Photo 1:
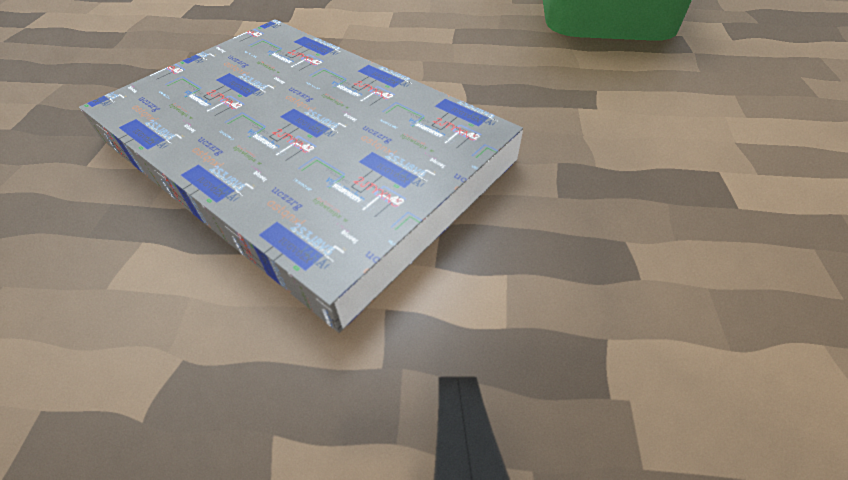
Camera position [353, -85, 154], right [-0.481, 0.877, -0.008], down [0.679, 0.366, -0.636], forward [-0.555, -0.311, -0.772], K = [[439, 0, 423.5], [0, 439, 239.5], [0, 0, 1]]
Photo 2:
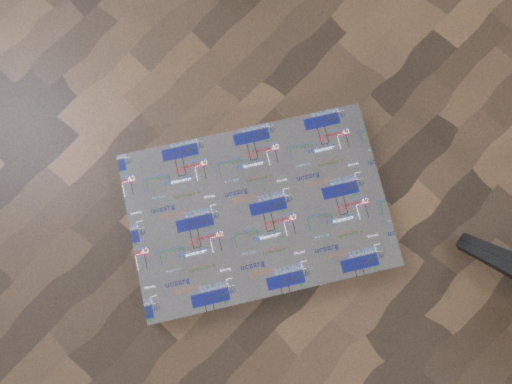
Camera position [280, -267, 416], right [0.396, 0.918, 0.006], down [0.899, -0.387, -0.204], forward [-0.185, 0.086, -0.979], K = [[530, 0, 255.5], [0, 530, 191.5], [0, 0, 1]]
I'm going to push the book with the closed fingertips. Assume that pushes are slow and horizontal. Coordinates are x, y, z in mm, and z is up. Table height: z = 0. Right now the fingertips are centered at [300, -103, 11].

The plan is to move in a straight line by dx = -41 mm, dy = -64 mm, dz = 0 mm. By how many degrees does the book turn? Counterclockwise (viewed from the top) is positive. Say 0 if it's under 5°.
0

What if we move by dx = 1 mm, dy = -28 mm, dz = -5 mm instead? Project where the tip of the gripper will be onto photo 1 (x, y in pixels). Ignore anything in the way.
[386, 354]
